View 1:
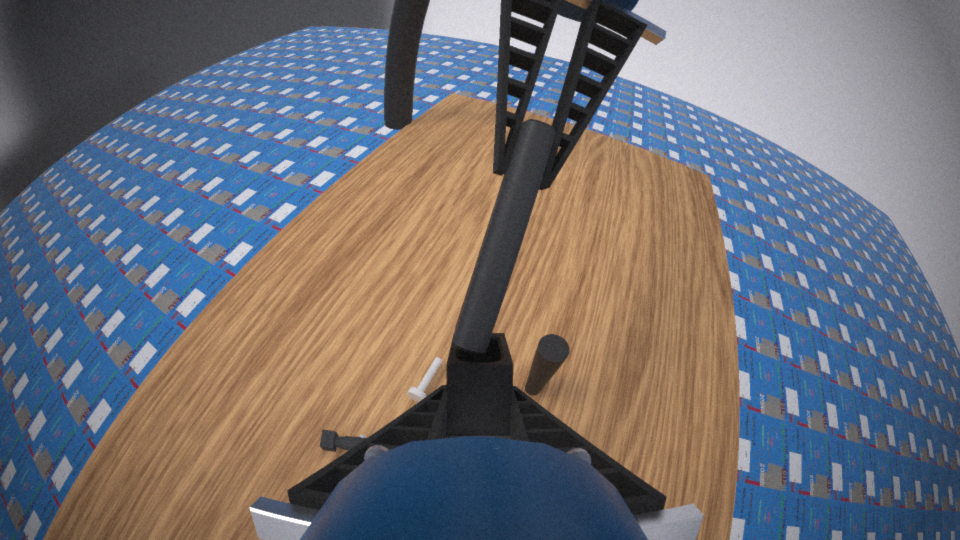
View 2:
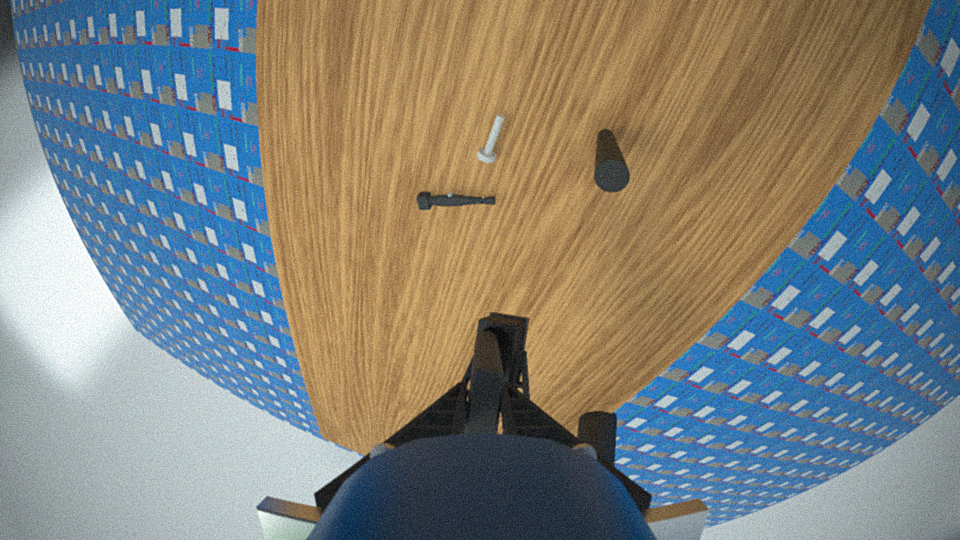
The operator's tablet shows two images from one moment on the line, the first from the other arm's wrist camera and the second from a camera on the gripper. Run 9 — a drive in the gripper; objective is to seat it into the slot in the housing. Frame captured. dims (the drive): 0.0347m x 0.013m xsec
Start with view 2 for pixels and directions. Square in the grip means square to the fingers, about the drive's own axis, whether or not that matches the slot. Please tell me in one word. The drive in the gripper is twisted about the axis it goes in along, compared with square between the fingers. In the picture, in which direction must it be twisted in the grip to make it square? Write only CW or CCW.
CCW
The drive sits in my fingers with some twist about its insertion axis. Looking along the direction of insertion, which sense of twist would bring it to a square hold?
Counterclockwise
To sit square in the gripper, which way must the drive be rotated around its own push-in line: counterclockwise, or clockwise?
It must be rotated counterclockwise, by 6.5 degrees.
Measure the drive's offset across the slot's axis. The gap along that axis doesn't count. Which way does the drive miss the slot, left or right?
left
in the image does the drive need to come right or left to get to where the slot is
right
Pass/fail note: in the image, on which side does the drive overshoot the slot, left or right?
Left
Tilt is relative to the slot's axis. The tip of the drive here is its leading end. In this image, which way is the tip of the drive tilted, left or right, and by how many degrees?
Left, 17.0 degrees
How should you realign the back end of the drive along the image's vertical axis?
Tilt it up
